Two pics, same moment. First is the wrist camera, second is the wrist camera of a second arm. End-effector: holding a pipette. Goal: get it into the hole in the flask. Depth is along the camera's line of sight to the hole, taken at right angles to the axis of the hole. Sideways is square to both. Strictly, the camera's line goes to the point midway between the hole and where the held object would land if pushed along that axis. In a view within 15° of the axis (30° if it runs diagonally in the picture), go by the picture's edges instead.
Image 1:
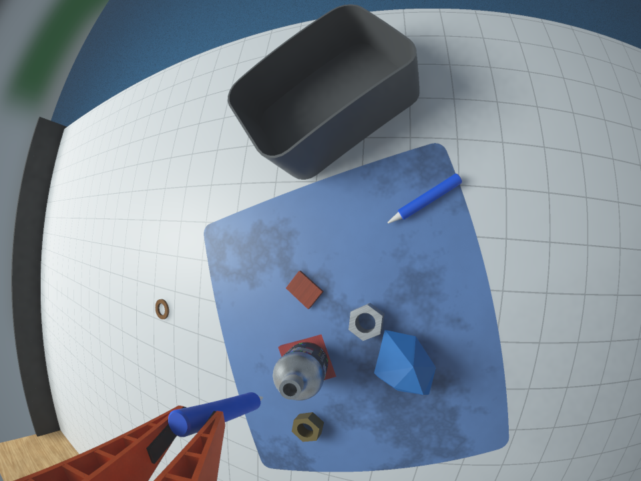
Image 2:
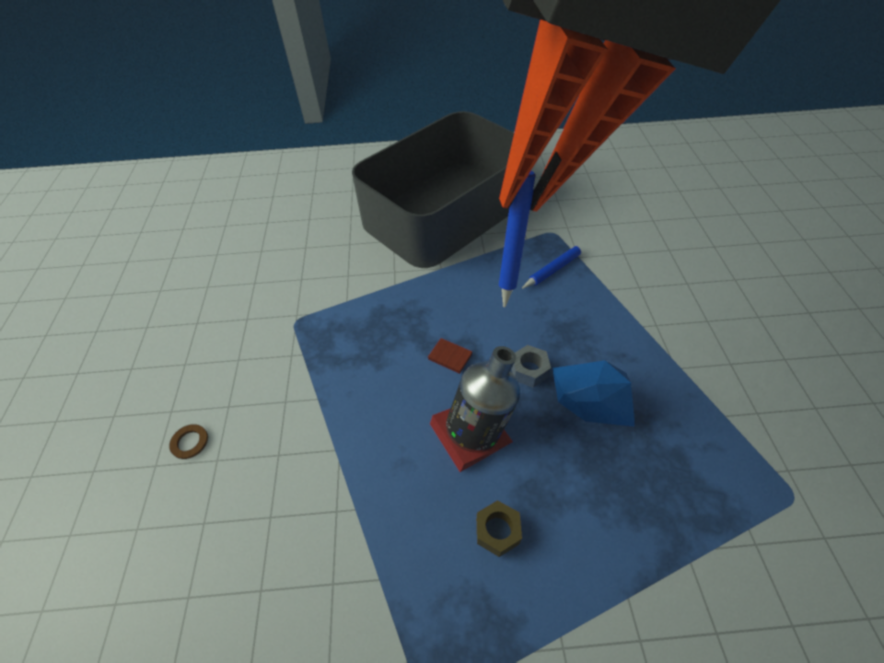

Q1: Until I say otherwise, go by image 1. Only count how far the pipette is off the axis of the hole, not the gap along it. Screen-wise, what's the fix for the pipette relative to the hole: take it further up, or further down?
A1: Take it further down on the screen.
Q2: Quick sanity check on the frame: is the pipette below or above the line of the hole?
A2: Above
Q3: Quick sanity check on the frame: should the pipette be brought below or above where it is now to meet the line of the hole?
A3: Below
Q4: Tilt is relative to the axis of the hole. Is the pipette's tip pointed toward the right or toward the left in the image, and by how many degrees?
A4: Toward the right, 6°
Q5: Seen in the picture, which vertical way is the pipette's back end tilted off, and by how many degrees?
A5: Up, 11°
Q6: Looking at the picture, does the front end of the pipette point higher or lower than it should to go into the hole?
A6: lower
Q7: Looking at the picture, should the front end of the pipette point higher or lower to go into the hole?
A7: higher
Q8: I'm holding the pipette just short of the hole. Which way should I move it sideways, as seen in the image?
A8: Right.
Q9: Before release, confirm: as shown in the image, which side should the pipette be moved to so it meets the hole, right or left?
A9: Right
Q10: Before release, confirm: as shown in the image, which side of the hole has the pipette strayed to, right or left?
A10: Left
